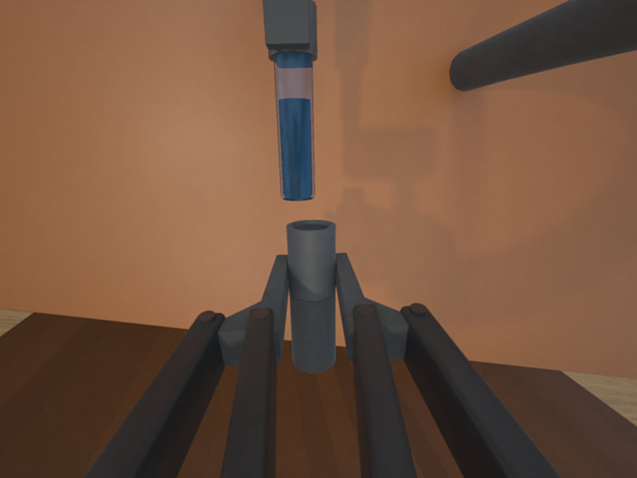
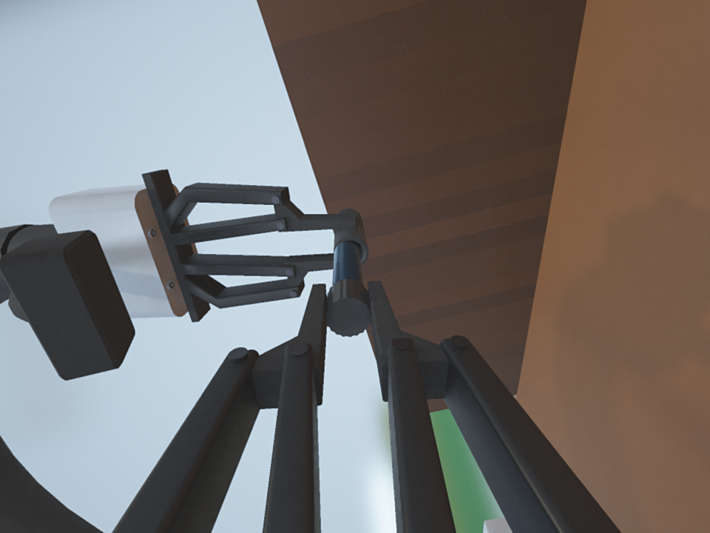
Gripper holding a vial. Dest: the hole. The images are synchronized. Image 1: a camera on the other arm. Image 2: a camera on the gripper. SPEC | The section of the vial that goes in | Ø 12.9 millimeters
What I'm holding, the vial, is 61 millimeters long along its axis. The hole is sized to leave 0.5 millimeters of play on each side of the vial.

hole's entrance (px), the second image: x=351, y=253
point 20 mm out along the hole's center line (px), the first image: x=309, y=172
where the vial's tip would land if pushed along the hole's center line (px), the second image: x=346, y=245
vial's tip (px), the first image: x=298, y=198
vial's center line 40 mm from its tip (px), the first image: x=293, y=79
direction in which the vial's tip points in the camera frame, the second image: [-0.03, -0.41, 0.91]
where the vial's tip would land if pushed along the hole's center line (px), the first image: x=299, y=226
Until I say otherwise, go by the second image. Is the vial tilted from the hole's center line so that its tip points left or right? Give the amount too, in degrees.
right, 1°
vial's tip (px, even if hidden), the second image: x=346, y=253
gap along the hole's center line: 10.8 mm
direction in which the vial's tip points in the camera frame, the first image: [0.02, 0.96, 0.29]
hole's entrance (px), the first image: x=311, y=225
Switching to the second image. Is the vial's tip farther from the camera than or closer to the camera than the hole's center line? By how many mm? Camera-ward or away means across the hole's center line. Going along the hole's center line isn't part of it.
closer, 4.6 mm
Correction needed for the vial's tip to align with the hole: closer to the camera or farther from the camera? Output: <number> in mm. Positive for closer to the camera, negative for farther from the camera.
-4.6
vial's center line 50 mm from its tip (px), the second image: x=348, y=302
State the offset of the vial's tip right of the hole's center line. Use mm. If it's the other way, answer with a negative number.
-2.3
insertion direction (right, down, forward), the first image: [0.02, 0.96, 0.28]
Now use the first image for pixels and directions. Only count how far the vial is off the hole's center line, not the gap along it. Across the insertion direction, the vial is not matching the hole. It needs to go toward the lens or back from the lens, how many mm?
Back from the lens, 2.1 mm.
